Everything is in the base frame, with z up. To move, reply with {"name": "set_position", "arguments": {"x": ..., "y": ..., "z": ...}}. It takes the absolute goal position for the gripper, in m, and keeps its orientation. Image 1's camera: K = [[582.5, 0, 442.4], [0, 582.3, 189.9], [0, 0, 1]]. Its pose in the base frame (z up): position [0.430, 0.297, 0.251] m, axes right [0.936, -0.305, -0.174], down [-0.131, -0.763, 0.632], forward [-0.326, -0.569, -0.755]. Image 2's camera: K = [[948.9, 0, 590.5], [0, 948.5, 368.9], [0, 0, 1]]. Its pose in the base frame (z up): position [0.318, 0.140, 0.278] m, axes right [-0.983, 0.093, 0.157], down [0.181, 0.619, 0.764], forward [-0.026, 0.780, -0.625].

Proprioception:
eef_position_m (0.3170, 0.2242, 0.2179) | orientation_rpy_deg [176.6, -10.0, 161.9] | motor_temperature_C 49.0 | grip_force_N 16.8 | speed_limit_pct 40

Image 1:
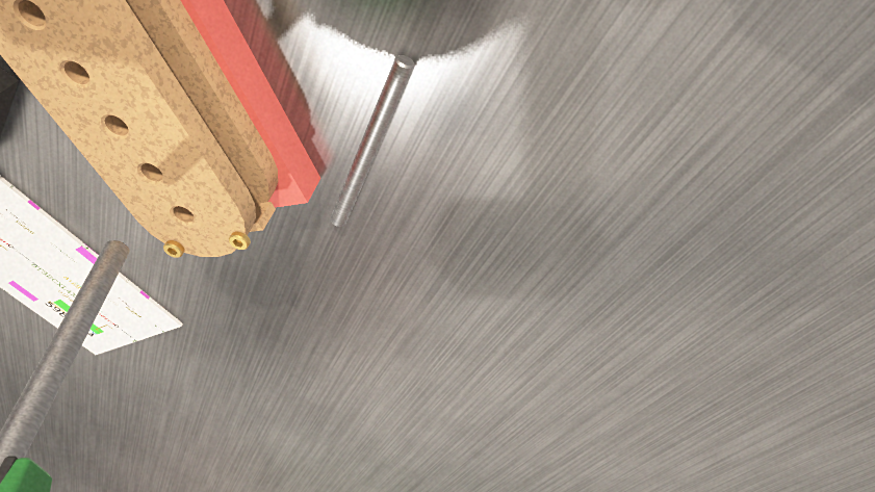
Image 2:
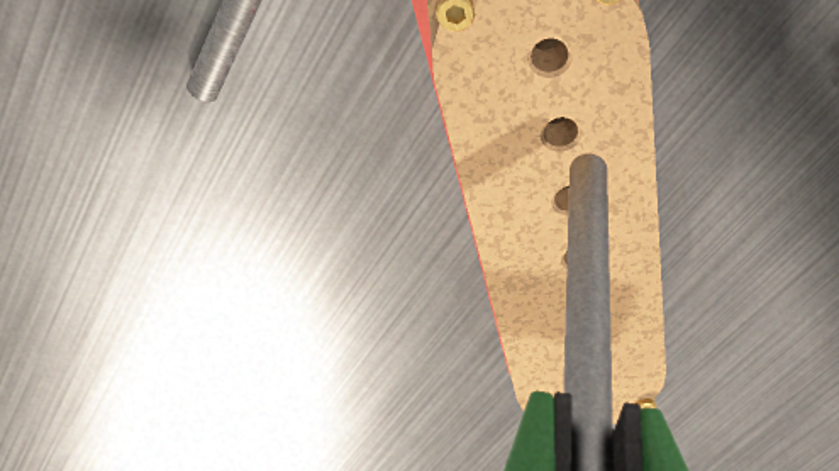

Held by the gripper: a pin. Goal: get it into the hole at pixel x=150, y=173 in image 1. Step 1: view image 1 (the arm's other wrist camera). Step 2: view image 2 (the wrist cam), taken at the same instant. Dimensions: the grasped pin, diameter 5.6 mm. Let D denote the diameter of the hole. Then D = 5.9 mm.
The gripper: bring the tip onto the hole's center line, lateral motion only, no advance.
{"name": "set_position", "arguments": {"x": 0.3194, "y": 0.2316, "z": 0.2179}}

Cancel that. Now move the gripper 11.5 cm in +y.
{"name": "set_position", "arguments": {"x": 0.3170, "y": 0.3392, "z": 0.2179}}
